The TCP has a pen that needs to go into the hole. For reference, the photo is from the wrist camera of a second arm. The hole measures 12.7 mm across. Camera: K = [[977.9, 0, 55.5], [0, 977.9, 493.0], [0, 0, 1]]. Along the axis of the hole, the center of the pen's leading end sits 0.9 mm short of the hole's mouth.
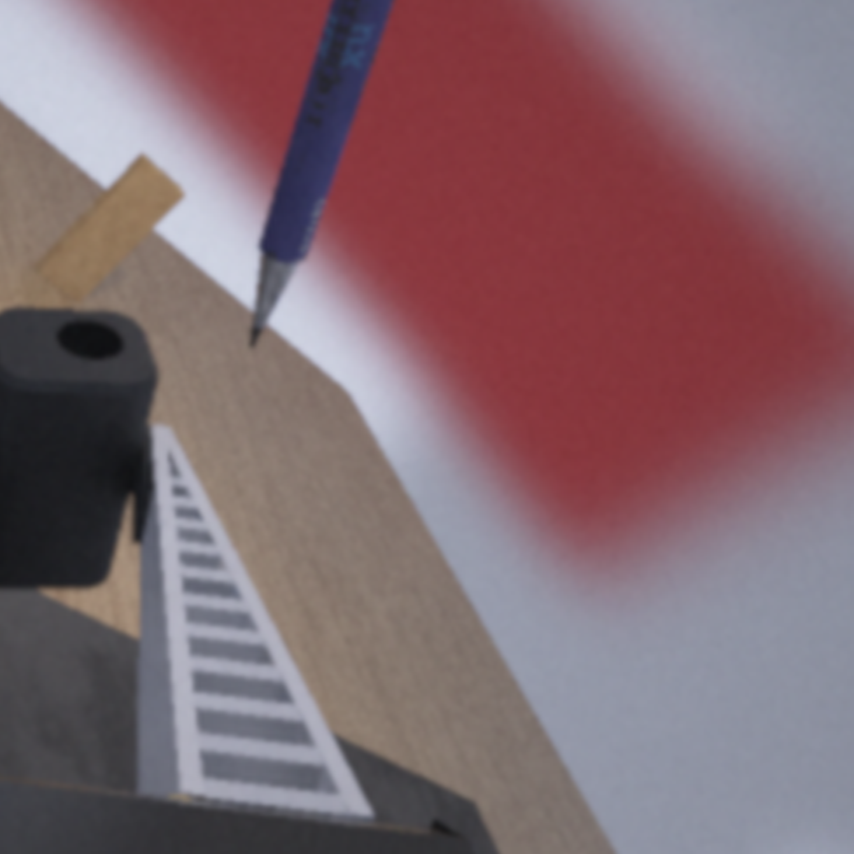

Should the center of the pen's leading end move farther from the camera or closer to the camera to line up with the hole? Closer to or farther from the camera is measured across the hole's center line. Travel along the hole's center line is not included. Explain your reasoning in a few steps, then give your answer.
Leading end at [251, 347], hole at [90, 339]
Gap along the axis ≈ 0.9 mm
Pushed straight in, it lands at [249, 351]
Its miss has a component of 26.0 px farther from the camera
Scale that way ≈ 2.99 px/mm
Offset = 26.0 / 2.99 = 8.7 mm
Answer: Closer
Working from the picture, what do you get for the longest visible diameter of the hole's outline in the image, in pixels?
69 px
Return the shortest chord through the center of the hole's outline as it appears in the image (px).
38 px
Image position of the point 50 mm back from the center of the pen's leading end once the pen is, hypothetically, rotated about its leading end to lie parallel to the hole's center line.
[338, 74]
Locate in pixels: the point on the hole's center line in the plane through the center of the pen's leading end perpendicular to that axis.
[91, 335]
